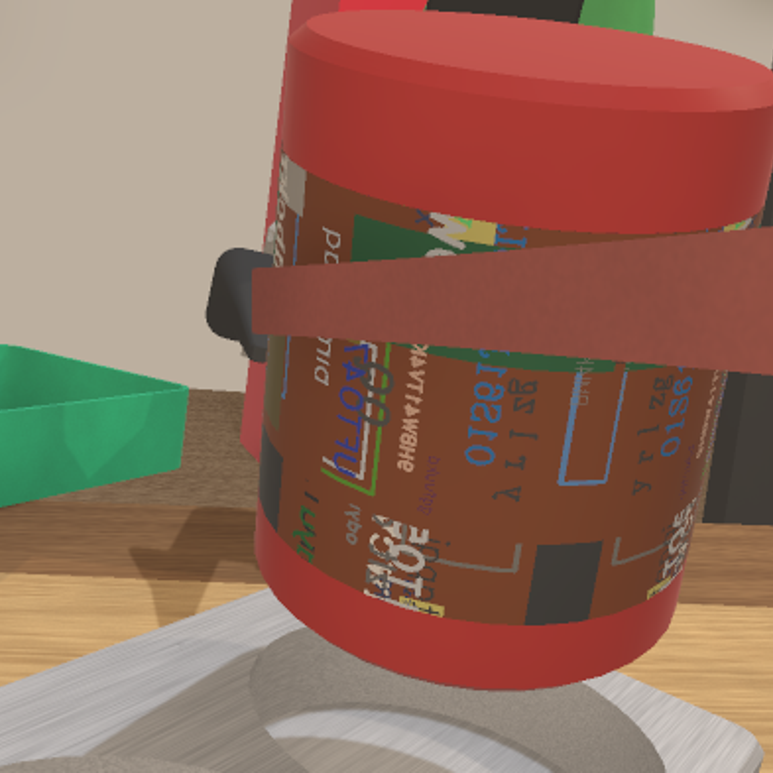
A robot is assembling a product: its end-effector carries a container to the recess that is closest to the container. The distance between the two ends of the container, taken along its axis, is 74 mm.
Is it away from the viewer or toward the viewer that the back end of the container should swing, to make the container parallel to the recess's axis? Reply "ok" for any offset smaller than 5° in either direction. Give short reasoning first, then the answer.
If it were straight, the container would be seen about 71° from end-on
It's seen about 58° from end-on
Its back end leans 71 - 58 = 13° toward the viewer, so its leading end points away from the viewer
Final answer: away
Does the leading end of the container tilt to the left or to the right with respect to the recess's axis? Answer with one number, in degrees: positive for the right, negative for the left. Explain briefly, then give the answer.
Leading end at [462, 561]
50 mm back along its center line: [508, 231]
If it were straight, that would be at [543, 223]
The difference has a component of 29.5 px to the left
At about 7.52 px/mm, that's 29.5 / 7.52 = 3.9 mm
Its back end leans asin(3.9 / 50) = 4° that way, so its leading end points to the right
Final answer: 4
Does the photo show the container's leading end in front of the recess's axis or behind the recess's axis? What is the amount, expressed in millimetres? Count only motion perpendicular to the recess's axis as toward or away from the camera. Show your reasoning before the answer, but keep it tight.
Leading end at [462, 561], recess at [456, 716]
Gap along the axis ≈ 24.8 mm
Pushed straight in, it lands at [424, 719]
Its miss has a component of 12.0 px toward the viewer
Scale that way ≈ 3.13 px/mm
Offset = 12.0 / 3.13 = 3.8 mm
Final answer: in front, 3.8 mm
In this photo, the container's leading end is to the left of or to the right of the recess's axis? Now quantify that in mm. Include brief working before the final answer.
Leading end at [462, 561], recess at [456, 716]
Gap along the axis ≈ 24.8 mm
Pushed straight in, it lands at [424, 719]
Its miss has a component of 30.9 px to the left
Scale that way ≈ 6.81 px/mm
Offset = 30.9 / 6.81 = 4.5 mm
Final answer: left, 4.5 mm
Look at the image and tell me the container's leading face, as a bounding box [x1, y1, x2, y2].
[268, 467, 658, 691]
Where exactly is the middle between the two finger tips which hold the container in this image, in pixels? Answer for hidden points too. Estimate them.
[476, 300]
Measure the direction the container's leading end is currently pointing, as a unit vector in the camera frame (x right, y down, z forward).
[-0.09, 0.93, 0.35]
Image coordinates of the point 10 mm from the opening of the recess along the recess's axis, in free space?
[471, 654]
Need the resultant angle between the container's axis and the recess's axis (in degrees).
14°
